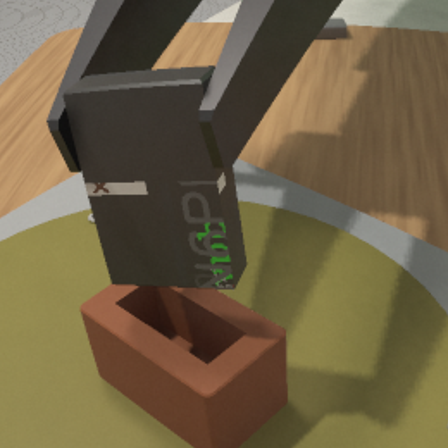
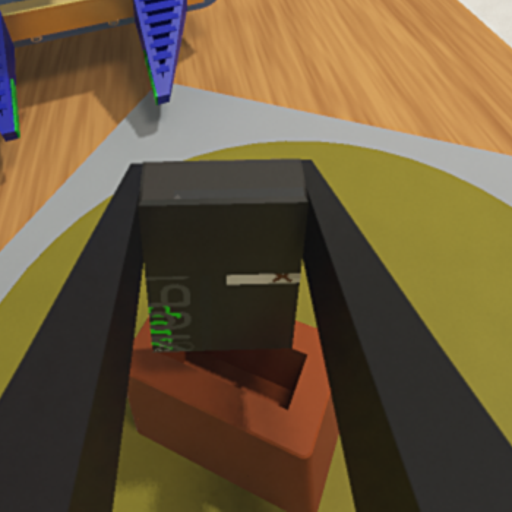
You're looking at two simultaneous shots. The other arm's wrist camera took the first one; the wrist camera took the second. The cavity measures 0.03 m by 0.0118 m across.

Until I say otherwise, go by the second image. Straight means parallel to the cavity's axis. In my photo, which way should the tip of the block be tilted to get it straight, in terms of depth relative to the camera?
Toward the camera
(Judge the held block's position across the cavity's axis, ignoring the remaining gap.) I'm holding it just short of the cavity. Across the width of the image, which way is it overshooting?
To the left.
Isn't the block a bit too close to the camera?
Yes
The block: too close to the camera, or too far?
Too close
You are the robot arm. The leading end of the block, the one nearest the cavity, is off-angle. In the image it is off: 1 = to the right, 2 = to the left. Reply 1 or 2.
2
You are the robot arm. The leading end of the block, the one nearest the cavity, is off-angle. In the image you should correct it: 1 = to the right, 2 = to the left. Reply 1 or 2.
1
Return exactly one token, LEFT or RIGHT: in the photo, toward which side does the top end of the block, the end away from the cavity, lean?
RIGHT
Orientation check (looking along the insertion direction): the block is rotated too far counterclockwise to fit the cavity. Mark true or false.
True
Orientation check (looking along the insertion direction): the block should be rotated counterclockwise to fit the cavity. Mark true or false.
False
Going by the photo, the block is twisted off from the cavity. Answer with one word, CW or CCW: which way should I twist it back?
CW
